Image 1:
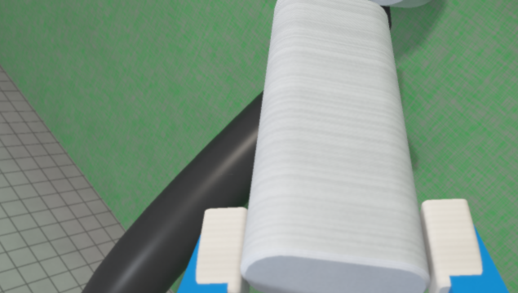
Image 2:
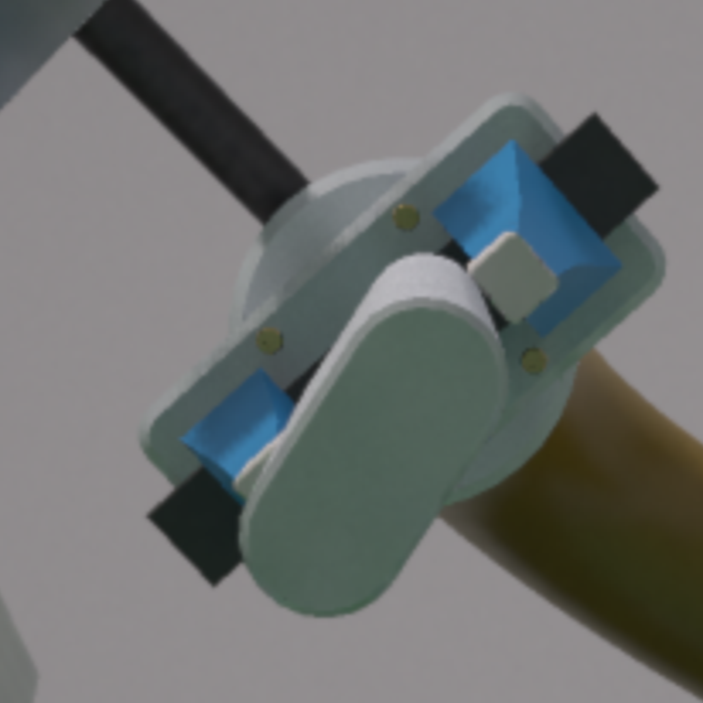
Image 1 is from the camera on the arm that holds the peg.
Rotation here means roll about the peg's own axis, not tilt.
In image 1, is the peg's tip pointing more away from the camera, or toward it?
Away
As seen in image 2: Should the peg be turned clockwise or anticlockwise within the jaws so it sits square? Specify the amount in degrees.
15 deg clockwise
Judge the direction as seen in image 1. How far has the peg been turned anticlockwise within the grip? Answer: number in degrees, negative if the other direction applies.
-15
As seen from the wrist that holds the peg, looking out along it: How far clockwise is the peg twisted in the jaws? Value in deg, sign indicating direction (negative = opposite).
15
